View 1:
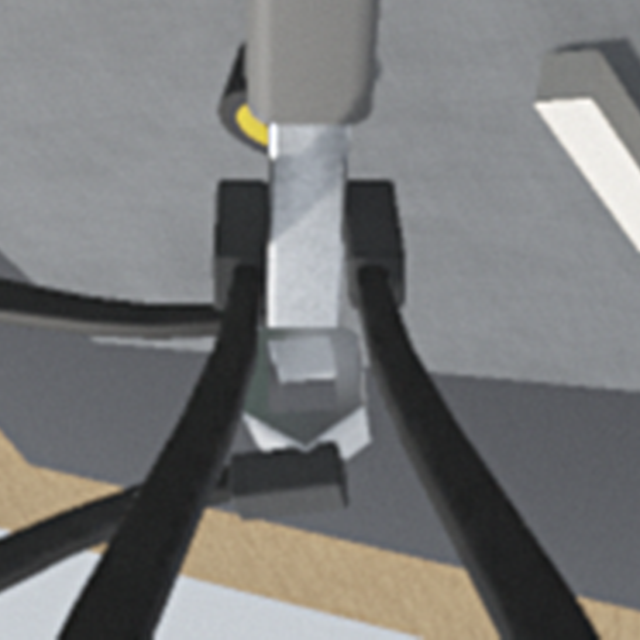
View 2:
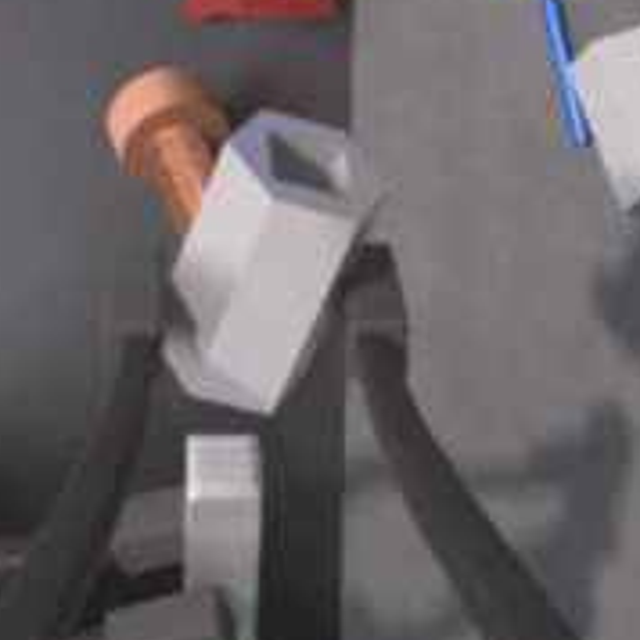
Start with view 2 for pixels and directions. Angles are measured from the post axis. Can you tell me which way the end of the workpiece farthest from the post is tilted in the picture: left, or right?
Right

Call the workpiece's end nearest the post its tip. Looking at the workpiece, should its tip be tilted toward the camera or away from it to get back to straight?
away

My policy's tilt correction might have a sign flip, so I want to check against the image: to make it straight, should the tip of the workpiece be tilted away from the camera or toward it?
The tip should be tilted away from the camera.
